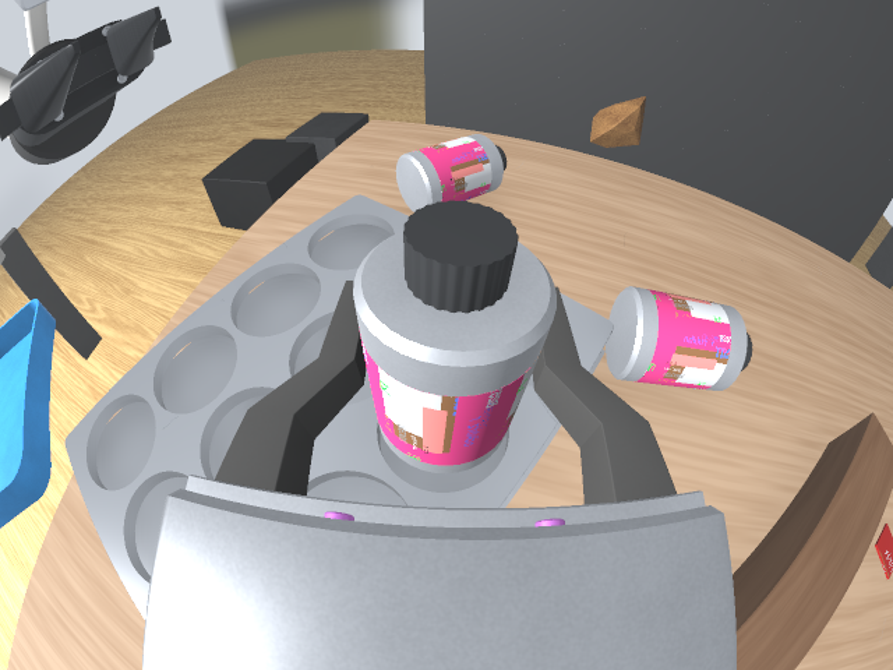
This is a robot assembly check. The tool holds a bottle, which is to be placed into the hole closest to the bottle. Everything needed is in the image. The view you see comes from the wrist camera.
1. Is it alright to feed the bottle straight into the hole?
Not yet. Swing the bottle's tail end 2.5 deg to the left and 2.7 deg toward the viewer, pivoting on its leading end. Shift the bottle 2 mm toward the viewer. Then push it straight in.
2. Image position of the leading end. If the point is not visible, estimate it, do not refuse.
(443, 414)
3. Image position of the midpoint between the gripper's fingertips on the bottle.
(451, 298)
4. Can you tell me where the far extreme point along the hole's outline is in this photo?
(443, 371)
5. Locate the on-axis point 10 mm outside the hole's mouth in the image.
(443, 417)
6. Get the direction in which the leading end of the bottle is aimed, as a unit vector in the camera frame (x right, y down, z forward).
[-0.05, 0.63, 0.77]
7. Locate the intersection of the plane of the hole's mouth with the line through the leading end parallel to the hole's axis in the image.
(443, 423)
